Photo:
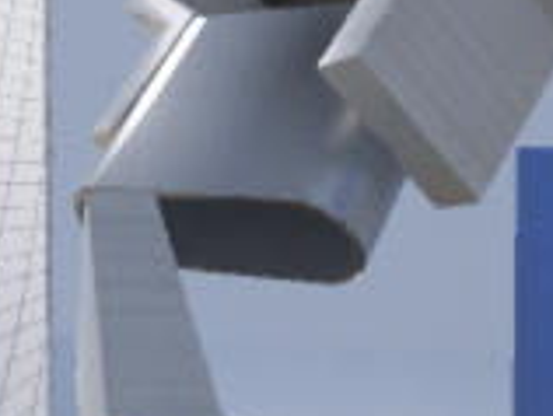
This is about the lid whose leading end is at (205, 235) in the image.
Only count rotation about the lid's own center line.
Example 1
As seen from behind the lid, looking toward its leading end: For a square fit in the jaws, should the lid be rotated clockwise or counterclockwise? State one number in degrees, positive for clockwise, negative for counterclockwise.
+18
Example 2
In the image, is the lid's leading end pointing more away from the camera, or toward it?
Toward
